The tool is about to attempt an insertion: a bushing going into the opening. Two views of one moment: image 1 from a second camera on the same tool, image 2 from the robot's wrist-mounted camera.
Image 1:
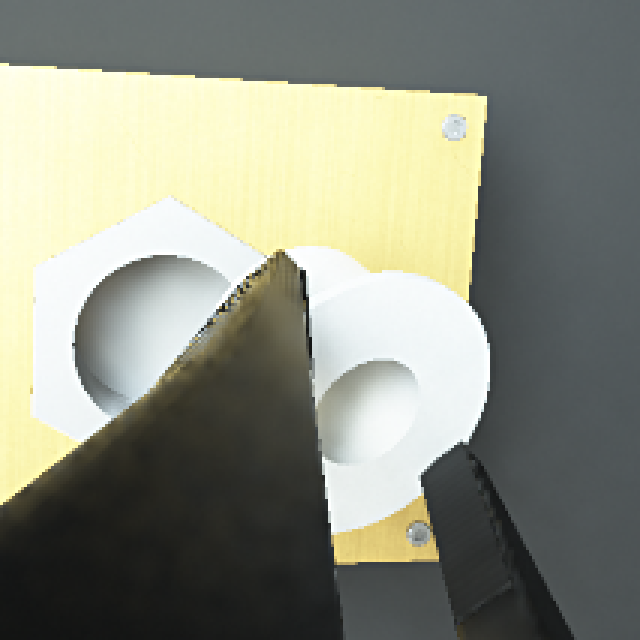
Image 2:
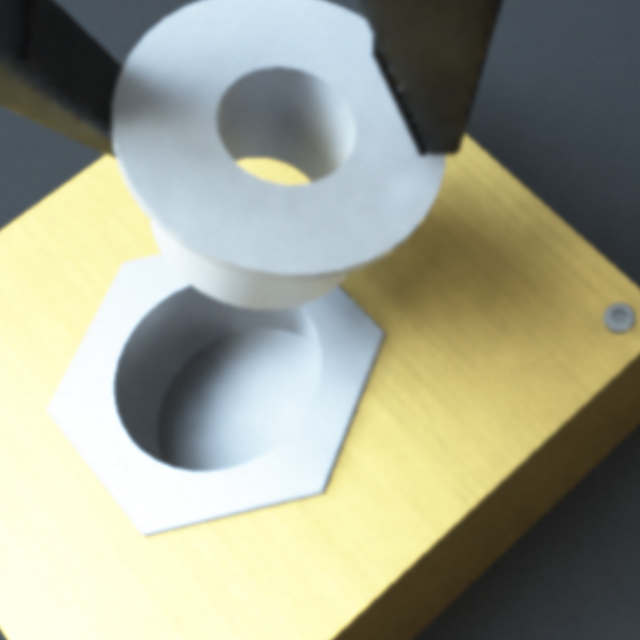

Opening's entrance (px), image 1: [165, 345]
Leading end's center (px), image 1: [294, 335]
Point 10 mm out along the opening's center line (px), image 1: [171, 360]
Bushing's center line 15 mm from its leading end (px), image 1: [341, 386]
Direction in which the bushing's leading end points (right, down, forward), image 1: [-0.42, -0.43, 0.80]
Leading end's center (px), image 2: [263, 210]
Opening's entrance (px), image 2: [217, 370]
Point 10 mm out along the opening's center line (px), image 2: [195, 342]
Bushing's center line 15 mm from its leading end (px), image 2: [278, 154]
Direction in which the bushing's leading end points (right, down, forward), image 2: [-0.31, 0.44, 0.84]
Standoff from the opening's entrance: 16.5 mm
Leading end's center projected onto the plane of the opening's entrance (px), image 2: [291, 266]
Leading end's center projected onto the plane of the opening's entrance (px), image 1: [273, 313]

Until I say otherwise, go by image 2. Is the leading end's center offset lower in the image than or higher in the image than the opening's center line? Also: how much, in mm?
16.0 mm higher

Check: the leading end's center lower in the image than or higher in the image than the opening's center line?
Higher

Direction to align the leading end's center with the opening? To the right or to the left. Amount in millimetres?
9.1 mm left

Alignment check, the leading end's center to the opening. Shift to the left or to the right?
Left

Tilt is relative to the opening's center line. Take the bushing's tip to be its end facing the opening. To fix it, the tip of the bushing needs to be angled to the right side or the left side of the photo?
It needs to be angled to the right side.

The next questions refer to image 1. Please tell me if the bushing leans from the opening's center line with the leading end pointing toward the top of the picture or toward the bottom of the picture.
Up
